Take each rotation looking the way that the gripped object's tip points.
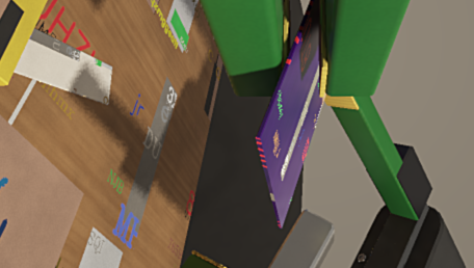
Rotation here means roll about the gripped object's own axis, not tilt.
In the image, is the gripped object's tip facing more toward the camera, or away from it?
away

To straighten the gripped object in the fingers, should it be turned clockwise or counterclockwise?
counterclockwise

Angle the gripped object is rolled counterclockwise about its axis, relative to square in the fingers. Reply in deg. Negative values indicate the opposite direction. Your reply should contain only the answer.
-18
